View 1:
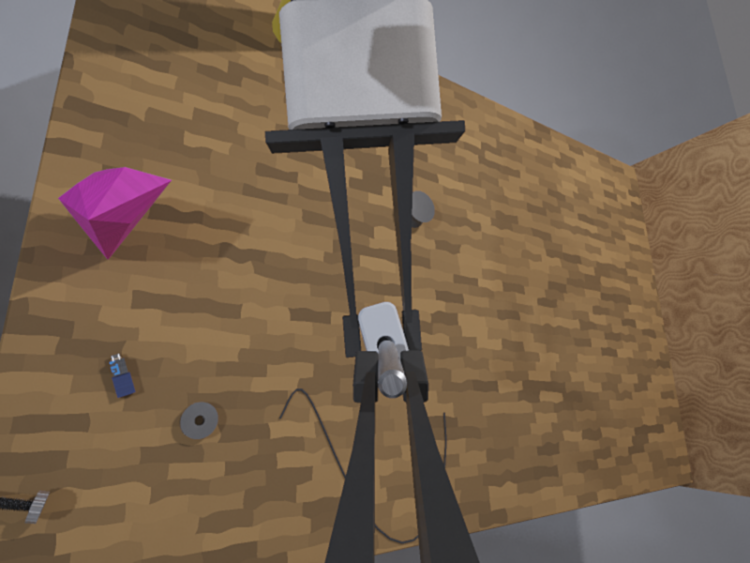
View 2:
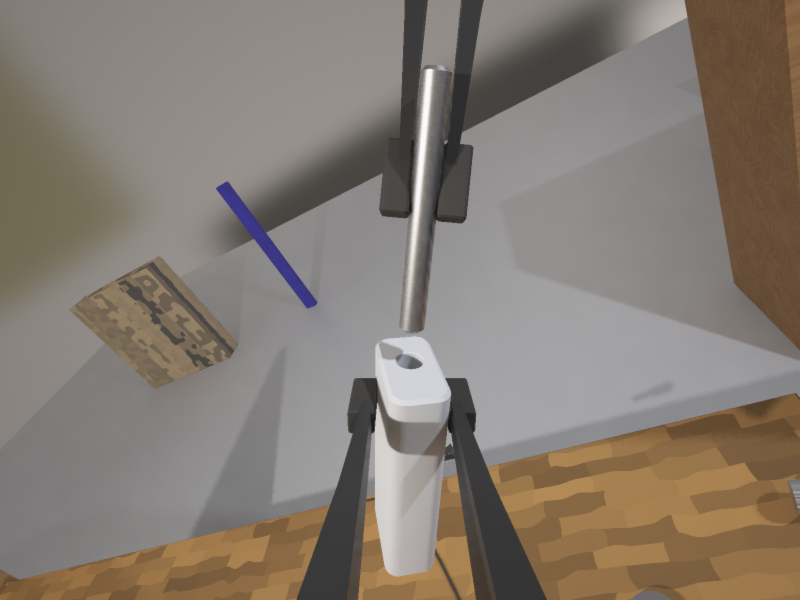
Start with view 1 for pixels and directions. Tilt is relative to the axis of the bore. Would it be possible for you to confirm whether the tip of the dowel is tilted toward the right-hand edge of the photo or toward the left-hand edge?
It is tilted toward the right-hand edge.

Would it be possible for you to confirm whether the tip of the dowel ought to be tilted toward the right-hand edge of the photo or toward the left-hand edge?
It ought to be tilted toward the left-hand edge.

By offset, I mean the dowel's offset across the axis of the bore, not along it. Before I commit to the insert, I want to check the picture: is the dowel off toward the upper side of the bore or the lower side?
It's off toward the lower side in the picture.

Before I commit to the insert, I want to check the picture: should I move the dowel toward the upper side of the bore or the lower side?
Move it toward the upper side in the picture.

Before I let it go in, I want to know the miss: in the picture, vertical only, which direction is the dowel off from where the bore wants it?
Down

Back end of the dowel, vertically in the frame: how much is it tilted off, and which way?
7°, down

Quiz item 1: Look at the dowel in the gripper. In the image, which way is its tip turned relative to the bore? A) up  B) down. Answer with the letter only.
A
